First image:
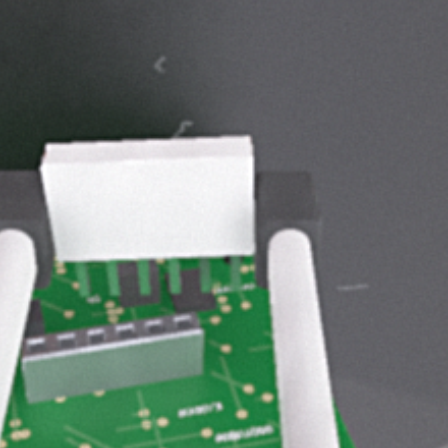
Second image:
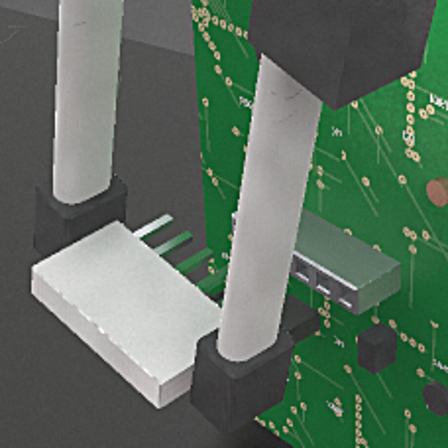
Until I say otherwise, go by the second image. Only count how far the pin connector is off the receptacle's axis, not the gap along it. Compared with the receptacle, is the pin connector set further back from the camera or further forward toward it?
Further back

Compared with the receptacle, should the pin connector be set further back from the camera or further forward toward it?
Further forward

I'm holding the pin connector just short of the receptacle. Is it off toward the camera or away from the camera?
It's off away from the camera.

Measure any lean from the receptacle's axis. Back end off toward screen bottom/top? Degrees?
Toward screen bottom, 2°

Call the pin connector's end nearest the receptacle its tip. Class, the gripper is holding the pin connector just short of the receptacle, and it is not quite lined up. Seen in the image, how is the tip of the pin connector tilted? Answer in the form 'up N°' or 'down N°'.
up 2°

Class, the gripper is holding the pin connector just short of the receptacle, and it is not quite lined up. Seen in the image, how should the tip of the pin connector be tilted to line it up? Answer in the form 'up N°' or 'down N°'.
down 2°

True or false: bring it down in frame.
True

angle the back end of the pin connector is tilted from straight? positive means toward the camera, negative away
+2°

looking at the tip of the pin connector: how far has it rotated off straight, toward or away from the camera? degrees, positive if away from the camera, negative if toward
+2°

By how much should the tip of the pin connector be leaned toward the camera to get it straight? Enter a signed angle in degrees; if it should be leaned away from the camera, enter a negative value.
2°

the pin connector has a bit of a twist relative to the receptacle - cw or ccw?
cw

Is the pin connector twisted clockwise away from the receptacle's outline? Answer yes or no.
Yes
